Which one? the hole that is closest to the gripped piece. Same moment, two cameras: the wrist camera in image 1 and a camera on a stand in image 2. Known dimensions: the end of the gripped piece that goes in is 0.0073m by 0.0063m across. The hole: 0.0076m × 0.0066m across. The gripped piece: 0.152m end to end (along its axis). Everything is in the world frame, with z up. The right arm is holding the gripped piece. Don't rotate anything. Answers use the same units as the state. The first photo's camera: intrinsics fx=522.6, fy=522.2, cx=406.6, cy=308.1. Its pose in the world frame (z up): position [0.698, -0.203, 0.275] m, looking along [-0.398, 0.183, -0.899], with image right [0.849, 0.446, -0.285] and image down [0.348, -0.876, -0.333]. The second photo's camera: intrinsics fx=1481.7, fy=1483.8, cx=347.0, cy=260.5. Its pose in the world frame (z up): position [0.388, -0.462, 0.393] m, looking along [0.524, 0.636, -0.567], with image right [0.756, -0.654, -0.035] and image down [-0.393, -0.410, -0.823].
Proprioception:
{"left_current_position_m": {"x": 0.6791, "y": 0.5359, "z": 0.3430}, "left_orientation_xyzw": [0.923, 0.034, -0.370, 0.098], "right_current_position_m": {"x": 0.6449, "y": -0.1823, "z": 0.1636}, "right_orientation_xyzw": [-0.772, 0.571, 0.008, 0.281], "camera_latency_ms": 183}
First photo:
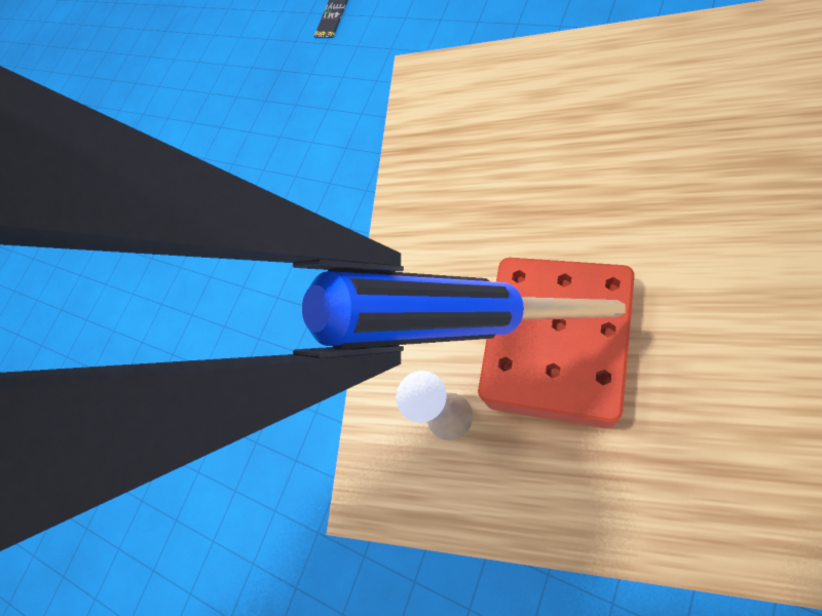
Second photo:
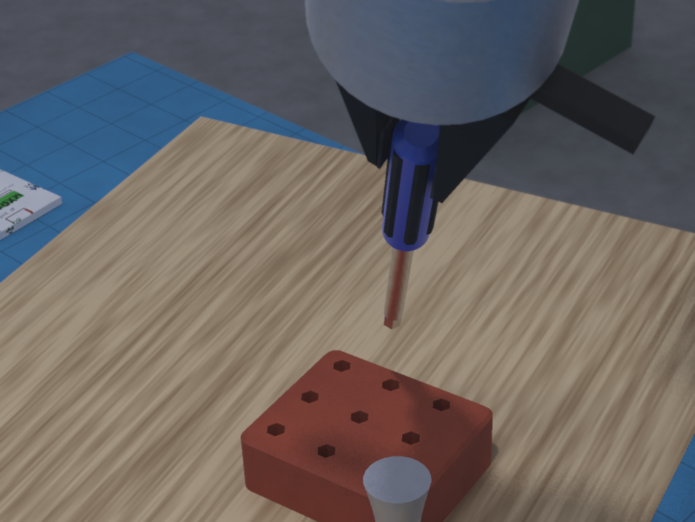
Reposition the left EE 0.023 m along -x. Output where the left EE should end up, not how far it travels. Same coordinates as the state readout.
{"x": 0.6561, "y": 0.5359, "z": 0.3430}
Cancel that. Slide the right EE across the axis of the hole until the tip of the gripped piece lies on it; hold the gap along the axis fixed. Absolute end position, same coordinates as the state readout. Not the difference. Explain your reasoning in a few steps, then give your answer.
Now at {"x": 0.6449, "y": -0.1823, "z": 0.1636}
Move by {"x": -0.0019, "y": -0.0006, "z": 0.0000}
x: 0.6449 - 0.0019 = 0.6430
y: -0.1823 - 0.0006 = -0.1829
z: 0.1636 + 0.0000 = 0.1636
So: {"x": 0.6430, "y": -0.1829, "z": 0.1636}
